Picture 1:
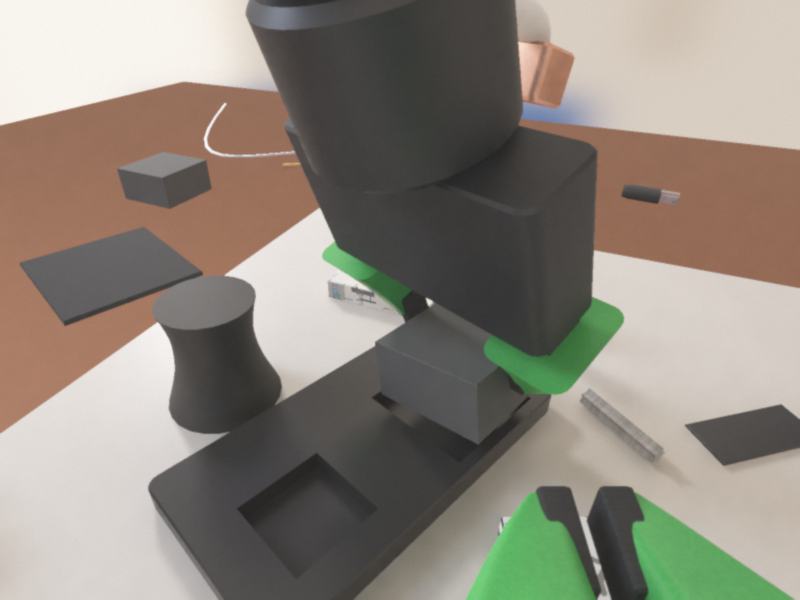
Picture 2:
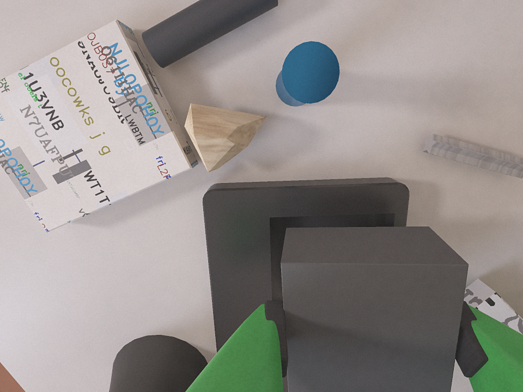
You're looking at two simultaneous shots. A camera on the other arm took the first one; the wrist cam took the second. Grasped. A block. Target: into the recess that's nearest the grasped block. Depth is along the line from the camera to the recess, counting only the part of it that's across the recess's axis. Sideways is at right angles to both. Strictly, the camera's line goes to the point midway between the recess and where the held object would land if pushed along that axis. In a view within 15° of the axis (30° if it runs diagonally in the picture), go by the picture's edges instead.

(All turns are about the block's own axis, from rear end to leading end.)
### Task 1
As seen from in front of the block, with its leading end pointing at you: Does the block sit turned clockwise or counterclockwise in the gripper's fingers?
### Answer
clockwise

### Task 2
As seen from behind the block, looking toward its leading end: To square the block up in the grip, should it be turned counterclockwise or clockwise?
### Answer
clockwise

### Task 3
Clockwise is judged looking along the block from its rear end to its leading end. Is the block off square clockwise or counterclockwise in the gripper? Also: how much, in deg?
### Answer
4° counterclockwise

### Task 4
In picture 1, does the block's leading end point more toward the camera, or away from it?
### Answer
away

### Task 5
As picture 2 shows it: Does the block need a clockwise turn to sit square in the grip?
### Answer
yes
